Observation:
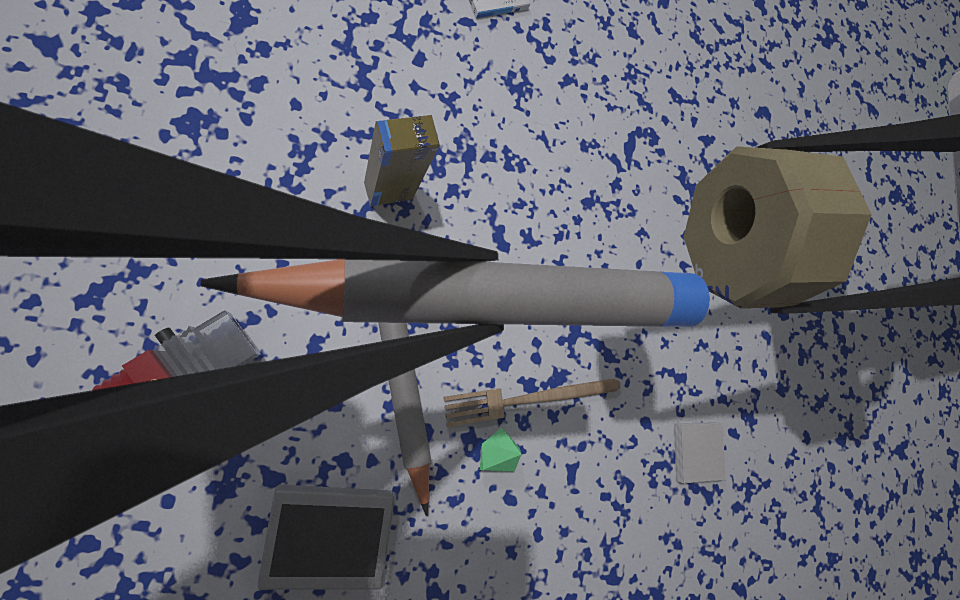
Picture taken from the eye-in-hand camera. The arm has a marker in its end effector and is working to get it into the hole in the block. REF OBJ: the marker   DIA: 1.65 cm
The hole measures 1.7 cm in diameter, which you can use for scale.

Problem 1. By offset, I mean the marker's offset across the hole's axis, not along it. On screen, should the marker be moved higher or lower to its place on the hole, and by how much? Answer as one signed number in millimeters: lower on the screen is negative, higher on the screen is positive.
+26 mm

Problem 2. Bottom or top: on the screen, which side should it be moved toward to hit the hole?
top

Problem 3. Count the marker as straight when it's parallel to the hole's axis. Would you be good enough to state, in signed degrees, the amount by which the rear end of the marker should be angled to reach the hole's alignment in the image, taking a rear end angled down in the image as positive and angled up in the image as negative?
+3°

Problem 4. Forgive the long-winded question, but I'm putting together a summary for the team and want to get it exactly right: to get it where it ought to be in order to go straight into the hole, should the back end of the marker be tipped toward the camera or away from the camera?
Away

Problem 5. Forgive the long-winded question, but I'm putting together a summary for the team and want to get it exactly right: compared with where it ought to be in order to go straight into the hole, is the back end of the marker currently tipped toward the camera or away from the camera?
Toward

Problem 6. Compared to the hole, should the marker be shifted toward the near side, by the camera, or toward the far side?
Toward the far side, 3 mm.

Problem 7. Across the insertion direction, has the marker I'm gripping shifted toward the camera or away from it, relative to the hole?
It has shifted toward the camera.
